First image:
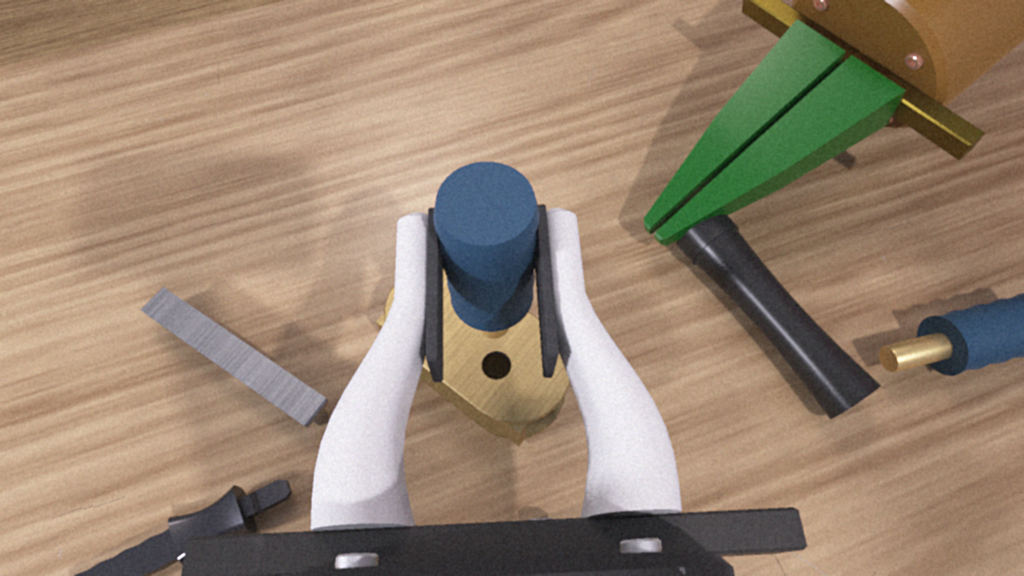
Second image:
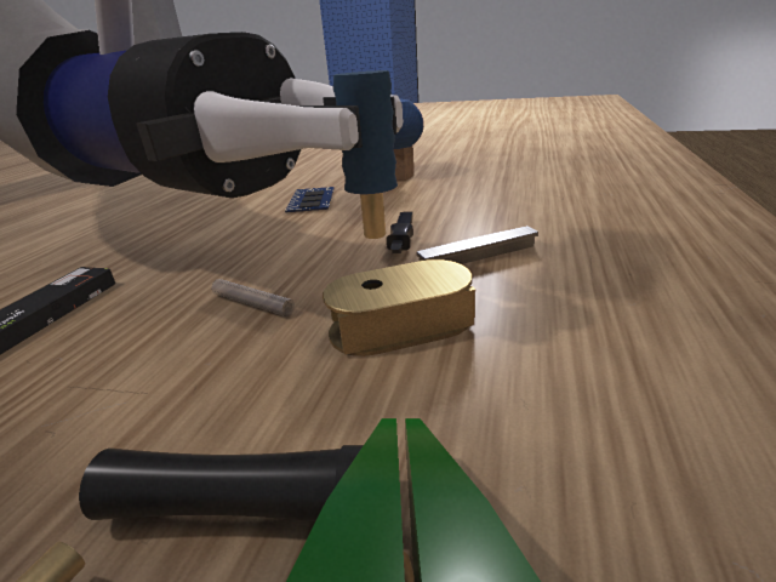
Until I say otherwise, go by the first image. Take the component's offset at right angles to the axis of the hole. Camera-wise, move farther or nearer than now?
Nearer
